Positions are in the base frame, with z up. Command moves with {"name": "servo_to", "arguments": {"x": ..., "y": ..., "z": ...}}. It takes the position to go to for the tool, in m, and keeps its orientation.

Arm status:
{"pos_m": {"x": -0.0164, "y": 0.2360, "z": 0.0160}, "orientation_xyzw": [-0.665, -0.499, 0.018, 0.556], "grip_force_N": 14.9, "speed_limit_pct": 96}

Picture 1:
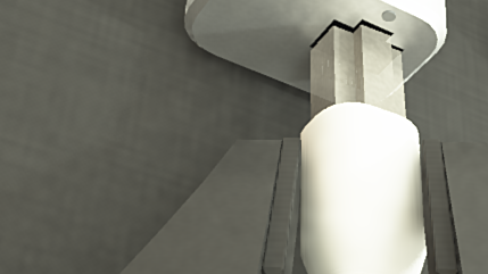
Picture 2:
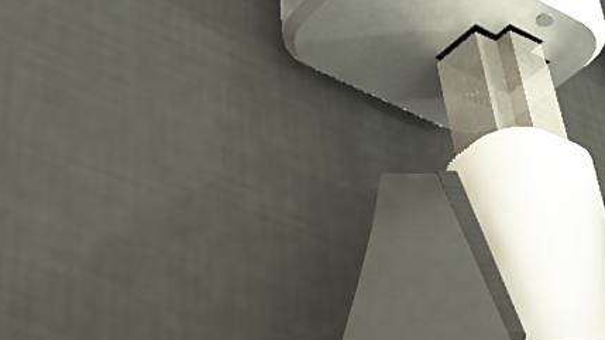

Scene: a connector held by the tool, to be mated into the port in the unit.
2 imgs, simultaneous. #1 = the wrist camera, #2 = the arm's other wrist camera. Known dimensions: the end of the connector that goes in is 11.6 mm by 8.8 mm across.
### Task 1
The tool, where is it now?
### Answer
{"x": -0.0164, "y": 0.2360, "z": 0.0160}
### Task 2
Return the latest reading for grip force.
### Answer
14.9 N
